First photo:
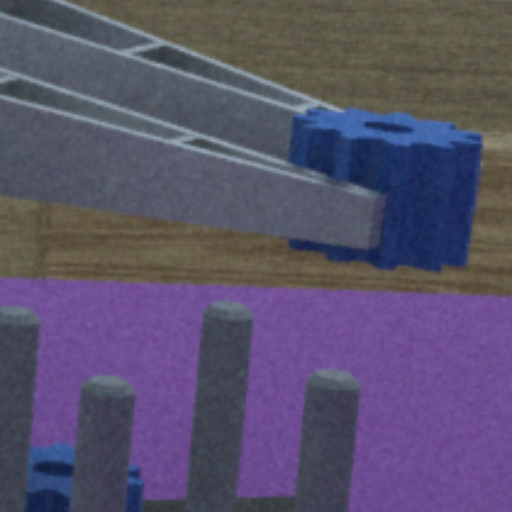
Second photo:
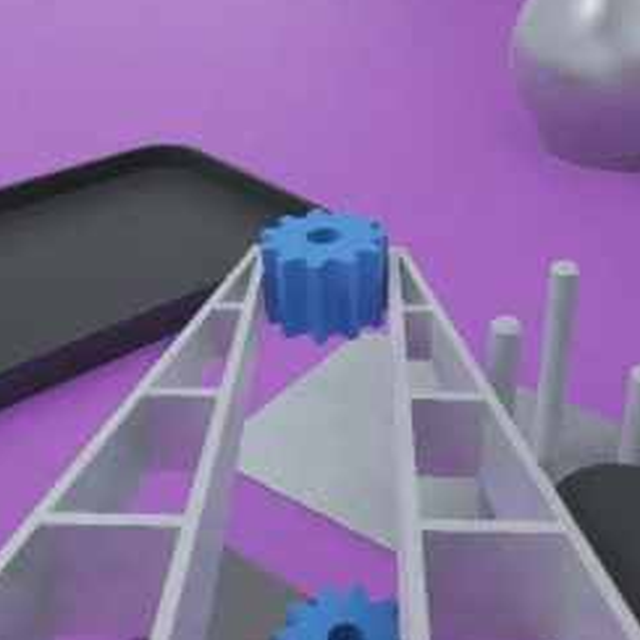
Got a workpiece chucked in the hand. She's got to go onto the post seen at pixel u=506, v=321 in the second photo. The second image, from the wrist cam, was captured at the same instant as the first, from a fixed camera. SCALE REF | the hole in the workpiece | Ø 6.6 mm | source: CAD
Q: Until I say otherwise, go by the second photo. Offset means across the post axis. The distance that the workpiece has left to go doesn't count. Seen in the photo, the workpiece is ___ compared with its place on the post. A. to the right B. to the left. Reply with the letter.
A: B
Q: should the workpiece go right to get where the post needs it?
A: yes
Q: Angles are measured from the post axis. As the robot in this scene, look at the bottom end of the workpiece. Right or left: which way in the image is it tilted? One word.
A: right
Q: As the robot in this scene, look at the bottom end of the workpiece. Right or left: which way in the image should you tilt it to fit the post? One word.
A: left
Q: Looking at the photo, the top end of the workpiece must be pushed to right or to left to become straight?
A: right
